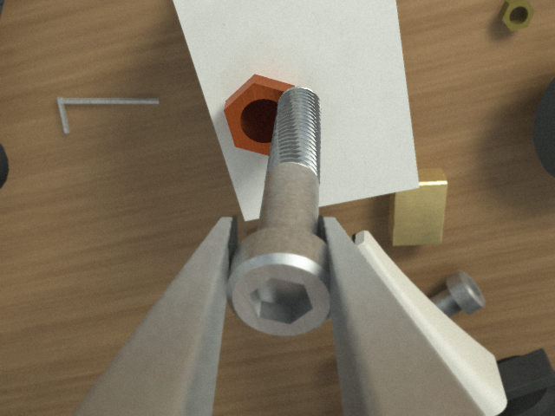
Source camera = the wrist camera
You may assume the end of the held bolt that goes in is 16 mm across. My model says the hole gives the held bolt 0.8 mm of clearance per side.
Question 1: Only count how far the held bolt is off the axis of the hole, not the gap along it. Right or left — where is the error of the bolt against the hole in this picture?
Right
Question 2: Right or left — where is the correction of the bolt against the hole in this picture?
Left
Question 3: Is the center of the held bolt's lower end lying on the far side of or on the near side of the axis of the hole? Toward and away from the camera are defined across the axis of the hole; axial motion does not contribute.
Near side
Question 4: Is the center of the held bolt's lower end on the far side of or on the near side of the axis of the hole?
Near side
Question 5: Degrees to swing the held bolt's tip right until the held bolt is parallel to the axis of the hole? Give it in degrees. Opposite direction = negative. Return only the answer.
-3
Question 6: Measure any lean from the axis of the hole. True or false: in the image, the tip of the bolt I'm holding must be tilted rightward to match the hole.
False
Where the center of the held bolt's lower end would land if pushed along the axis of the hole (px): [299, 105]
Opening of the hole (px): [264, 121]
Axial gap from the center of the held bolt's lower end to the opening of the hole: 0.6 mm
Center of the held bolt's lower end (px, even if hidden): [299, 105]
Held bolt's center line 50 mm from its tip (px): [292, 180]
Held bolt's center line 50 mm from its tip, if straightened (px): [303, 176]
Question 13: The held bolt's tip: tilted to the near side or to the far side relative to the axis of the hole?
Near side
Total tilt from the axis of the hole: 4°
